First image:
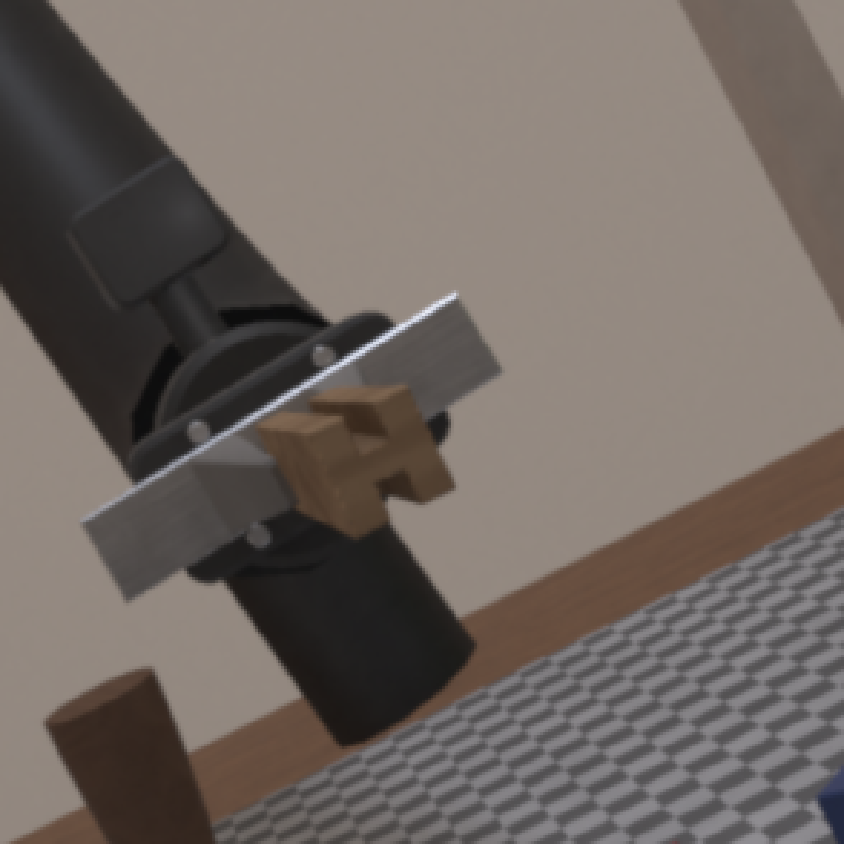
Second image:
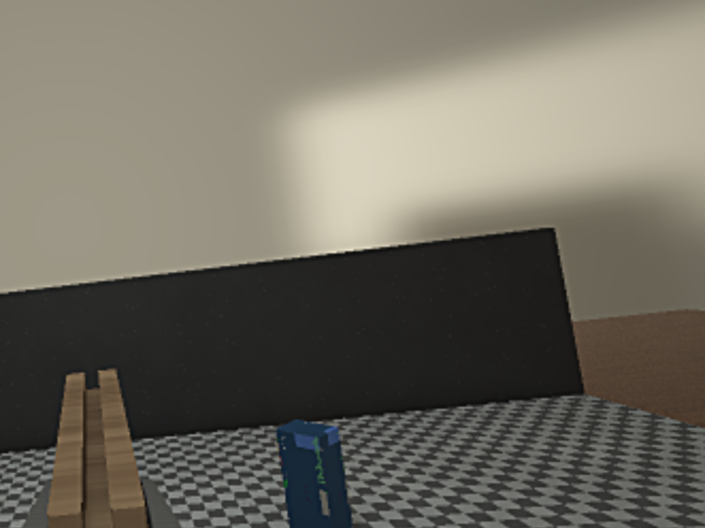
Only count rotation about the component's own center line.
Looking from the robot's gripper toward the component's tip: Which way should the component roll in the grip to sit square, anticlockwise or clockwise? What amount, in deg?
5 degrees clockwise

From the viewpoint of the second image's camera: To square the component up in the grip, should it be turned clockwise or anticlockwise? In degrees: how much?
5 degrees clockwise

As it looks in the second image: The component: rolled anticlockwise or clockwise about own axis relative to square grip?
anticlockwise
